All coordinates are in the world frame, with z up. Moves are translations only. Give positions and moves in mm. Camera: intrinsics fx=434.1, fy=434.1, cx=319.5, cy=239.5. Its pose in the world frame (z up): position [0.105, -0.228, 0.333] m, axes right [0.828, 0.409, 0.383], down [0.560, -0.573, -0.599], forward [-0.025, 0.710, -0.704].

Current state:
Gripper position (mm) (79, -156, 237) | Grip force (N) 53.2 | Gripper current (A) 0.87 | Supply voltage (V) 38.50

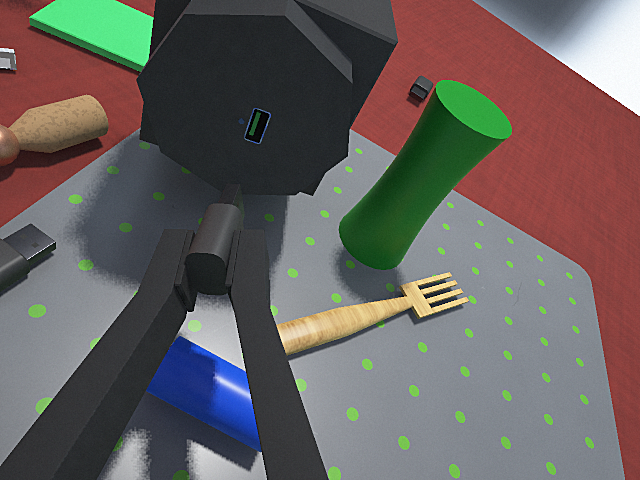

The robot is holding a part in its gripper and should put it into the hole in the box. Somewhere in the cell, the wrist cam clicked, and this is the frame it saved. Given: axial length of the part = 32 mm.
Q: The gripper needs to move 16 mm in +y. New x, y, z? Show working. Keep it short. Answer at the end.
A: Now at (79, -156, 237)
Move by (0, 16, 0)
x: 79 + 0 = 79
y: -156 + 16 = -140
z: 237 + 0 = 237
Final answer: (79, -140, 237)
